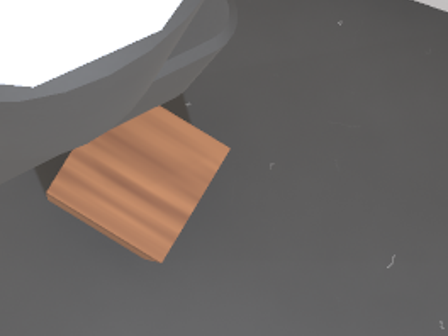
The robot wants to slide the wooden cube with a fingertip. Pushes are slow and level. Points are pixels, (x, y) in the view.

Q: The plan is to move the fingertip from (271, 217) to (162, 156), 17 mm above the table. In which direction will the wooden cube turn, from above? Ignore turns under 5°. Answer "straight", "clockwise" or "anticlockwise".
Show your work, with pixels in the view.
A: In the view, it goes mostly left.
The center of mass is at (131, 176).
The push's line passes above the center of mass.
Pushing left, above the center of mass, turns it counterclockwise.
Answer: anticlockwise
